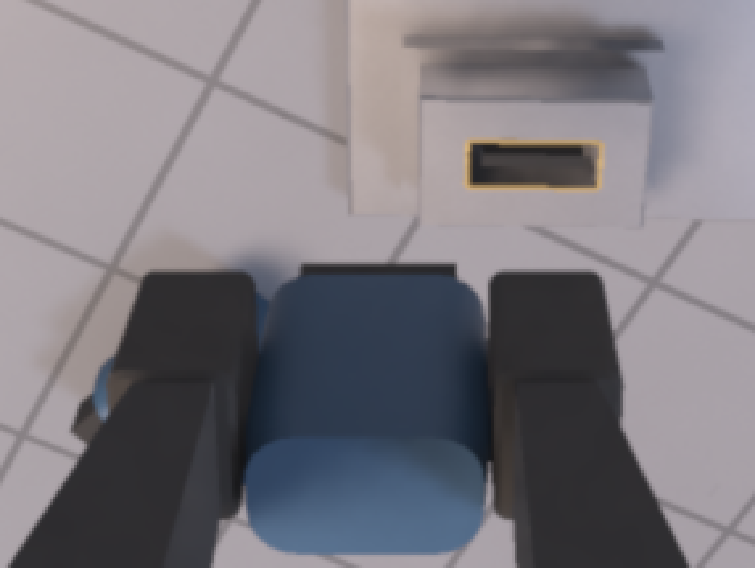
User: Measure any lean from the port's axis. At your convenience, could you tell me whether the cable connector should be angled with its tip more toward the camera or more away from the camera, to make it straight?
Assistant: Toward
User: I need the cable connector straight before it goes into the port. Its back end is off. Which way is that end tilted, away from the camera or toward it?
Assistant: Toward the camera.
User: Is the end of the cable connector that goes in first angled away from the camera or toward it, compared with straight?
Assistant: away
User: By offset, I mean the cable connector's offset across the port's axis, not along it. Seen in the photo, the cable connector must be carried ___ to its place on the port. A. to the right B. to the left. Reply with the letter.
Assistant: A
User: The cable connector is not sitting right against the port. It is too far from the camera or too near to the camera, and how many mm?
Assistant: Too near to the camera, by 6 mm.
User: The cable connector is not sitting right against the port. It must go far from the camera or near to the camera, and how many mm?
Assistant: Far from the camera, by 6 mm.
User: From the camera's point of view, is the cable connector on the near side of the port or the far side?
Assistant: The near side.
